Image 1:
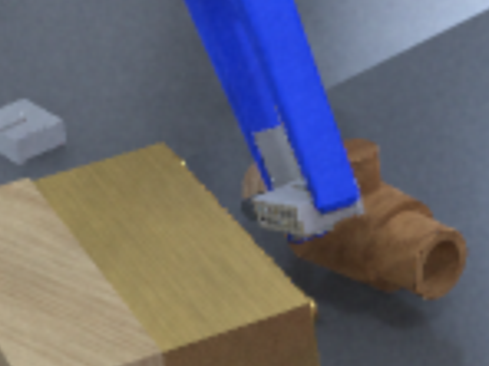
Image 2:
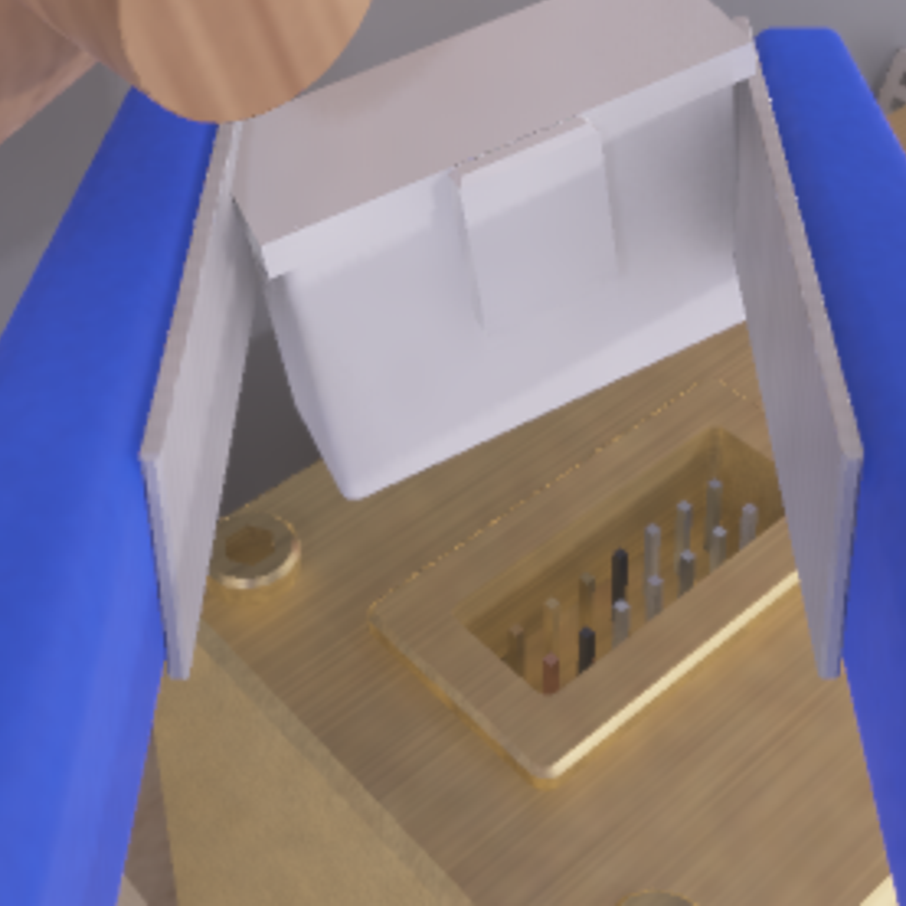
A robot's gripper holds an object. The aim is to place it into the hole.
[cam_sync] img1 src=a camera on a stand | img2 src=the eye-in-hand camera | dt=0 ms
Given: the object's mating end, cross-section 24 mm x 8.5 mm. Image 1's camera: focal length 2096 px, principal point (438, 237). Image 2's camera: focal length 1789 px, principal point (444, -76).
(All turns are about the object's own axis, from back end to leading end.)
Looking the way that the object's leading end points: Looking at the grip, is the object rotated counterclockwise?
yes
